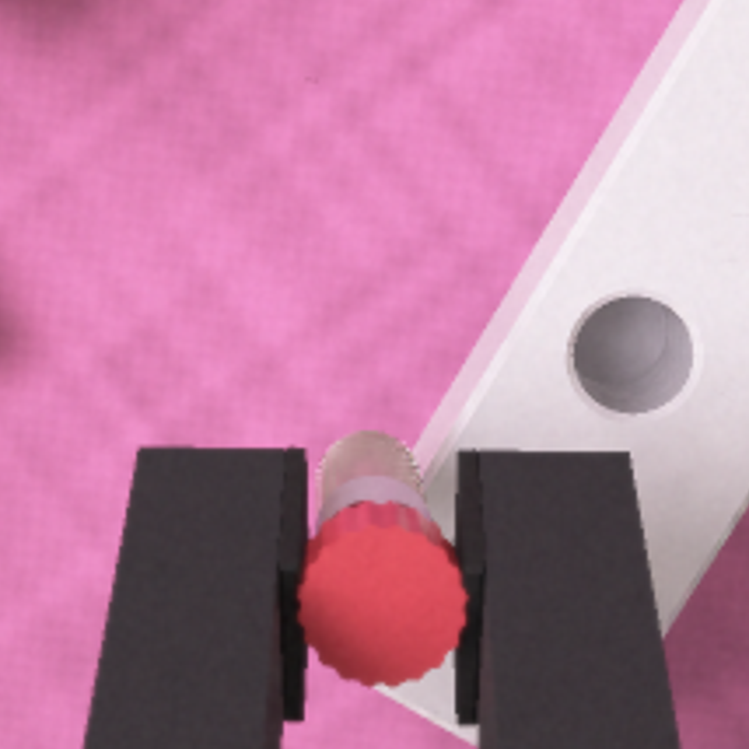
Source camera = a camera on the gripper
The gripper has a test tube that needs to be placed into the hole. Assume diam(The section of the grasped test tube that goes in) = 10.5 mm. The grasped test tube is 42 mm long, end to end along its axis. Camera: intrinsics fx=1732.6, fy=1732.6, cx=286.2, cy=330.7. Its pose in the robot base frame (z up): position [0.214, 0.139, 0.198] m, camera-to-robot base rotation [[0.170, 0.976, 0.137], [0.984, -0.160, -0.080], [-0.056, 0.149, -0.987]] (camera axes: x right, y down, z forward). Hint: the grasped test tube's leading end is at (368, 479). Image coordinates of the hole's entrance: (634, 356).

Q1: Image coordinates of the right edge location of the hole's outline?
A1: (695, 357)
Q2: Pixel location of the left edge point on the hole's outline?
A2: (574, 356)
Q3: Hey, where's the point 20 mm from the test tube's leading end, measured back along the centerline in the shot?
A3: (374, 531)
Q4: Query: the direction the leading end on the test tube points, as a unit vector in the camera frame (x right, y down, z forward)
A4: [0.02, -0.15, 0.99]
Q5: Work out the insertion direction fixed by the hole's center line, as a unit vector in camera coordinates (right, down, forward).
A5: [0.06, -0.15, 0.99]
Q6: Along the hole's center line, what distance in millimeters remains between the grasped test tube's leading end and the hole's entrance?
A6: Unclear from nearly end-on: roughly 1 to 20 mm. A side view would help.
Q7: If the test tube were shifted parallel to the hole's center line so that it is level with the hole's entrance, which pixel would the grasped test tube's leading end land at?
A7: (368, 465)
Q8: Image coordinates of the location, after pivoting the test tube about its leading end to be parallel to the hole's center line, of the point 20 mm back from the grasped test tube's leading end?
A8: (366, 530)
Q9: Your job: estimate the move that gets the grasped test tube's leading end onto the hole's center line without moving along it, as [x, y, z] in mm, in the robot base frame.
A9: [-7.0, 28.9, 0.0]
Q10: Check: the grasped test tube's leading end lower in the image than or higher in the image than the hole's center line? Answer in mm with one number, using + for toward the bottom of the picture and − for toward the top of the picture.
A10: 12
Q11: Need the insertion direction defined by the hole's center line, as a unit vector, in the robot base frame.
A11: [0.00, 0.00, -1.00]
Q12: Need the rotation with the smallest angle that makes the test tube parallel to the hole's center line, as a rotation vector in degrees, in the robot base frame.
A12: [2, 0, 0]
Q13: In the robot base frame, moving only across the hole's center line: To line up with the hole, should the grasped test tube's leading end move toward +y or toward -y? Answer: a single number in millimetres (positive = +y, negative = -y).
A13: 29
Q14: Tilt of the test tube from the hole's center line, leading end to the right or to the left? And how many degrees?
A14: 2.0° left
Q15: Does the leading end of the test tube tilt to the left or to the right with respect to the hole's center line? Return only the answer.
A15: left
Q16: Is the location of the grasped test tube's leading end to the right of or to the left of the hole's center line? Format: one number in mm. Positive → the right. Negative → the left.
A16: -27
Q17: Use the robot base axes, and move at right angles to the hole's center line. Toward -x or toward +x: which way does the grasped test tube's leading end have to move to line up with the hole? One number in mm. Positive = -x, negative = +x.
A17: 7
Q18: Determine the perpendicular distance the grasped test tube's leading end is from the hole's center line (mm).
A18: 30
